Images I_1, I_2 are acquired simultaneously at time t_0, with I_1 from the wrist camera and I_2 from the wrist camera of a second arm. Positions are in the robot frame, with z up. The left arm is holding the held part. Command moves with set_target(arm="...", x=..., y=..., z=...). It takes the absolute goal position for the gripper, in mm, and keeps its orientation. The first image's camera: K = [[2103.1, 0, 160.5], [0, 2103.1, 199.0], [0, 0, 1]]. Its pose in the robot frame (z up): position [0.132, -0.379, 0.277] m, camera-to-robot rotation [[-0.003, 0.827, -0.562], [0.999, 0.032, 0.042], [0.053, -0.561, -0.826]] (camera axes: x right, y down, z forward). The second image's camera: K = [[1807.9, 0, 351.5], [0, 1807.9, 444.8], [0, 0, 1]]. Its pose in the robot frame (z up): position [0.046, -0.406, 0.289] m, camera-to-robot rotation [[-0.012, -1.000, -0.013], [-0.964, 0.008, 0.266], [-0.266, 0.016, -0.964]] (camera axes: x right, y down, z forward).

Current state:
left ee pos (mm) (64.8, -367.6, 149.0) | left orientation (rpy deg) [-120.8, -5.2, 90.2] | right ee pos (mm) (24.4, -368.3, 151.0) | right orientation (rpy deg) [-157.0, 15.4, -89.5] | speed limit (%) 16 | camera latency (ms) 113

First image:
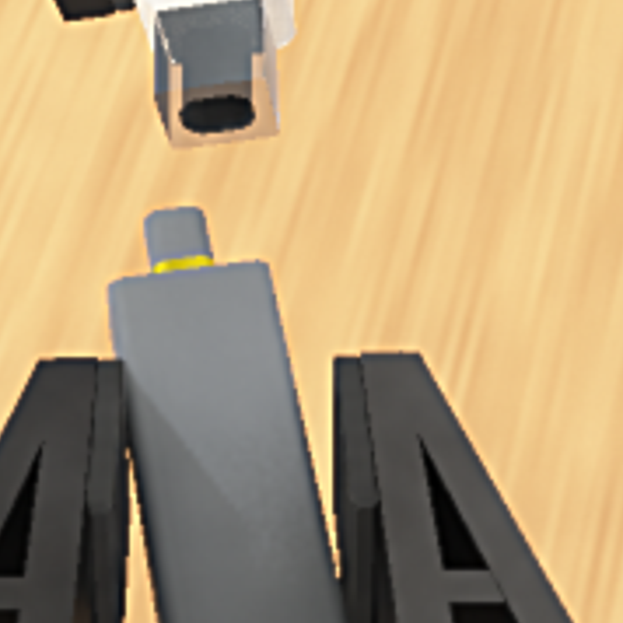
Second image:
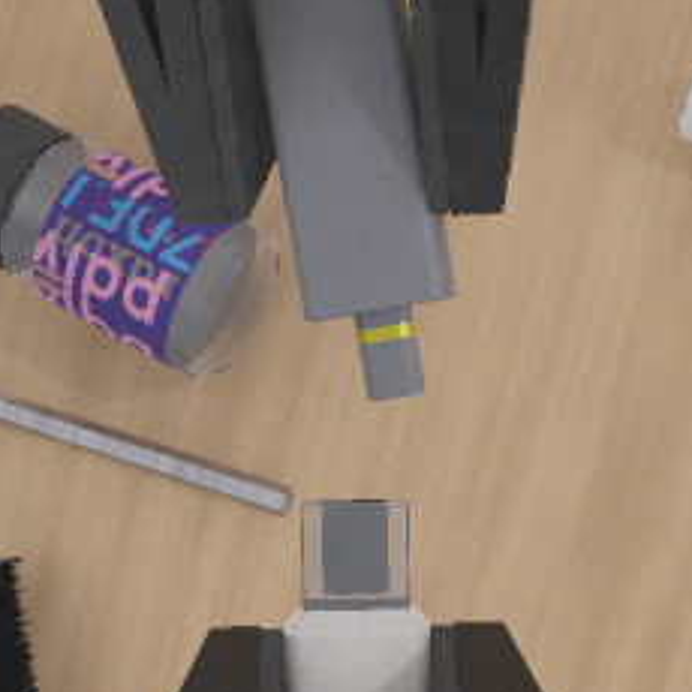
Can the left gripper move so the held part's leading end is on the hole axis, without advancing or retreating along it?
set_target(arm="left", x=64.7, y=-364.5, z=151.2)
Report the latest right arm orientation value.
[-157.0, 15.4, -89.5]
